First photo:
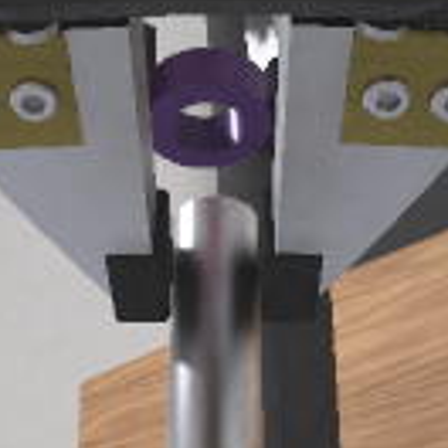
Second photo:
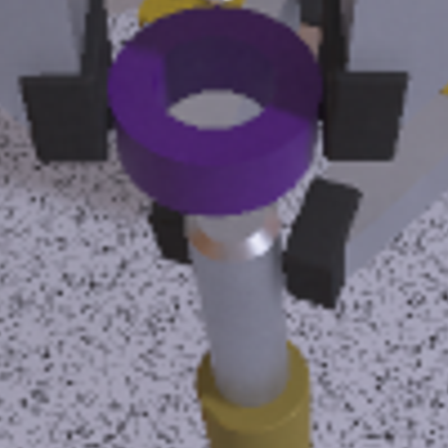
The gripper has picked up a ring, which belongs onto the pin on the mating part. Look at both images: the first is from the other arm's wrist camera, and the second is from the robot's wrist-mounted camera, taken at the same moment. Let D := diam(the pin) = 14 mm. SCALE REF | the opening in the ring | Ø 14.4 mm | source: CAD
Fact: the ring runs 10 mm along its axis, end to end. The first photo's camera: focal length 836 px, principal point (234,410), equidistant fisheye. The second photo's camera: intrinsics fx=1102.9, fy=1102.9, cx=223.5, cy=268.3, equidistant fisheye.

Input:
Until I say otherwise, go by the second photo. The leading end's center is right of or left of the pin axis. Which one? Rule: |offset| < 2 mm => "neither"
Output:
neither
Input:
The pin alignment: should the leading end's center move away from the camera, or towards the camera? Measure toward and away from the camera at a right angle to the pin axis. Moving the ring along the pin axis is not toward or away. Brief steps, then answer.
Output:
The second photo: leading end at (216,135), pin at (231,214)
The first photo: leading end at (207,128), pin at (216,213)
Let g be the gap along the axis, d the offset away from the second photo's camera, and s the offset to the right in the second photo
s ≈ -0.6 mm
In the second photo it looks 10.0 mm out along the axis: 0.56 g + 0.83 d = 10.0
In the first photo it looks 16.7 mm out along the axis: 0.78 g + 0.56 d + 0.28 s = 16.7
Solving: g = 25.2 mm, d = -4.9 mm
Answer: Away
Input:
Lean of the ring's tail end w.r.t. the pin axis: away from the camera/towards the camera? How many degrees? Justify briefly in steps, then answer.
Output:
If it were straight, the ring would be seen about 39° from end-on
It's seen about 39° from end-on
Its tail end leans 39 - 39 = 0°
Answer: 0 degrees
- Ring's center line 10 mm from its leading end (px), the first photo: (205,92)
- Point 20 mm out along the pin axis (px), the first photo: (217,130)
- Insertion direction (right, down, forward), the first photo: [0.01, 0.90, -0.43]
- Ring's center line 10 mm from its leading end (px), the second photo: (214,81)
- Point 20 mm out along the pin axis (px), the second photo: (220,128)
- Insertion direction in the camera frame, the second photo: [0.08, 0.52, 0.85]
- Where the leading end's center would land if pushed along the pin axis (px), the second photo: (231,246)
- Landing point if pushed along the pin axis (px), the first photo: (205,231)
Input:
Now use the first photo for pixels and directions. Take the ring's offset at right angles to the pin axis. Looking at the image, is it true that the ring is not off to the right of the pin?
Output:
Yes
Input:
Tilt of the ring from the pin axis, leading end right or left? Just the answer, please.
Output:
Right
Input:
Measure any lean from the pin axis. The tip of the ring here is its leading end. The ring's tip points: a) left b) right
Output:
b
